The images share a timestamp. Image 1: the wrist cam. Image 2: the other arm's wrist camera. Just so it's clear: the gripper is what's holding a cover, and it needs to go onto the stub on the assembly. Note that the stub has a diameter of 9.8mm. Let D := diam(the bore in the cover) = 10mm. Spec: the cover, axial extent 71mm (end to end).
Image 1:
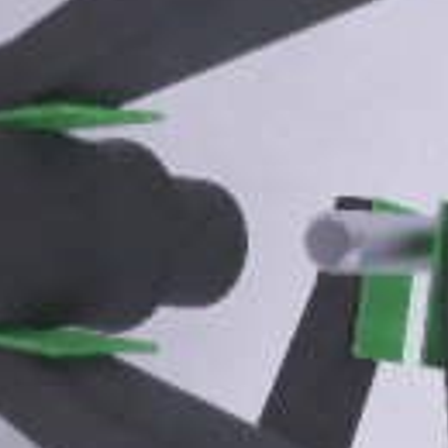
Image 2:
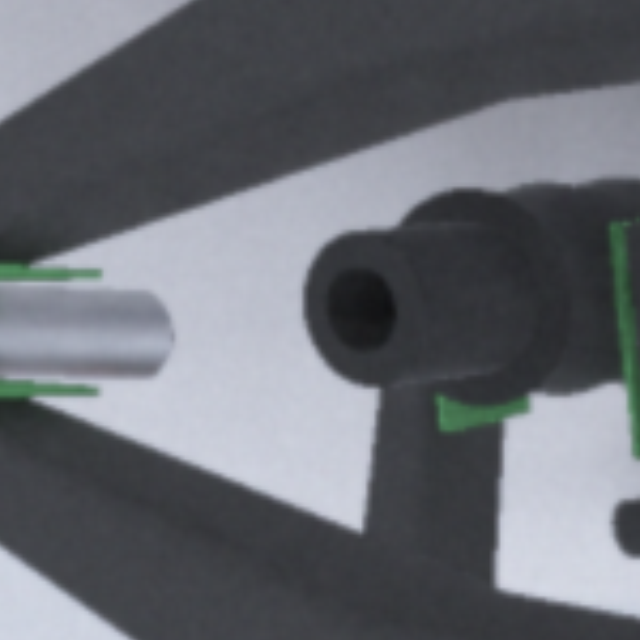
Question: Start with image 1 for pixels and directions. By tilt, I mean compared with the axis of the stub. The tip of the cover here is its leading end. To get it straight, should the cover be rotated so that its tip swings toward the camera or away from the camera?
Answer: Away from the camera
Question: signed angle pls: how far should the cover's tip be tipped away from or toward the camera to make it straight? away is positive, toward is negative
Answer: +7°
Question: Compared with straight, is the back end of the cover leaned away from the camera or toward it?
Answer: Away from the camera
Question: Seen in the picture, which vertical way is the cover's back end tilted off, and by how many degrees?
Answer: Up, 3°
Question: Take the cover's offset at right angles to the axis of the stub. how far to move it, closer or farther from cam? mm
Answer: closer, 3.8 mm
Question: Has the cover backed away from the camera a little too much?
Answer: Yes
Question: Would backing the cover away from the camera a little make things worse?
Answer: Yes
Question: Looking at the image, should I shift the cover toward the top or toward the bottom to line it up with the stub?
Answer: Shift it toward the top of the image.
